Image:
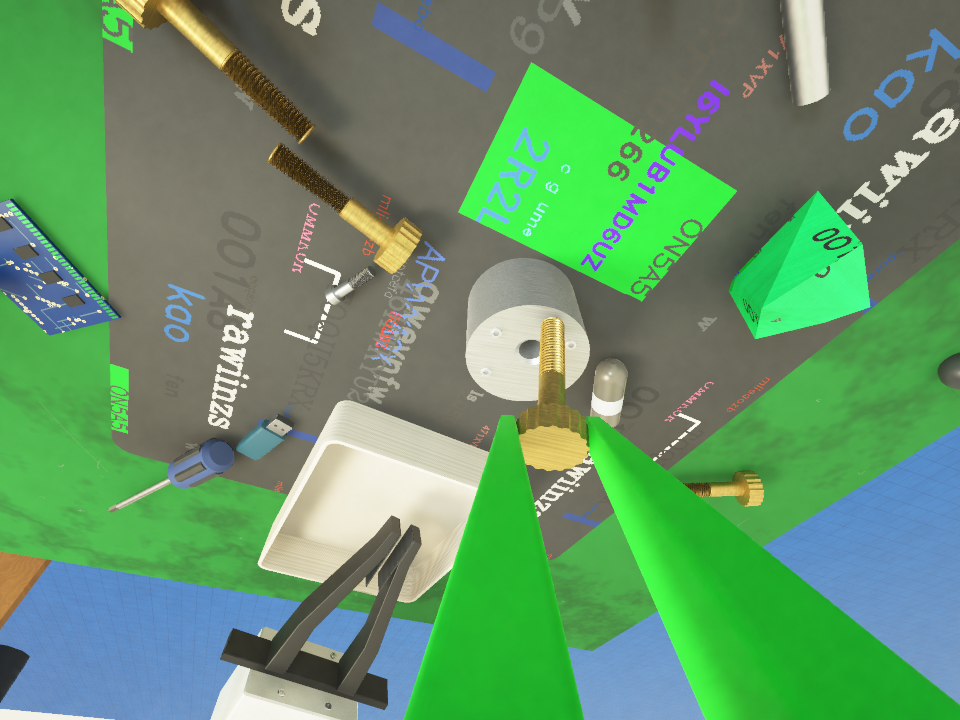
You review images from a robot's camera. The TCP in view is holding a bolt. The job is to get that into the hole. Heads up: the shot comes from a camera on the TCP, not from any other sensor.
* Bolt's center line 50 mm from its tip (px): (551, 416)
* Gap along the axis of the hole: 2.1 mm
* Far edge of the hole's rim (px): (533, 361)
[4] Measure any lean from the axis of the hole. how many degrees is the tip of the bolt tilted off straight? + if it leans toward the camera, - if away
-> +2°
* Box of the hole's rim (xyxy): [519, 342, 543, 361]
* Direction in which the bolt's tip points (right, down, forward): [0.12, -0.68, 0.73]
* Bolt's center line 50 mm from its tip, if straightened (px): (570, 412)
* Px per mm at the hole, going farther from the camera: 1.7
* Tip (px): (552, 325)
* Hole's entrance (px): (531, 352)
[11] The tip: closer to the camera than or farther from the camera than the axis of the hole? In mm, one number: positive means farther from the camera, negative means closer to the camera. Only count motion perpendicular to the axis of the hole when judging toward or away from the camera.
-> -14.1
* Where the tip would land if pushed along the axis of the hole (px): (552, 322)
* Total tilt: 8 degrees
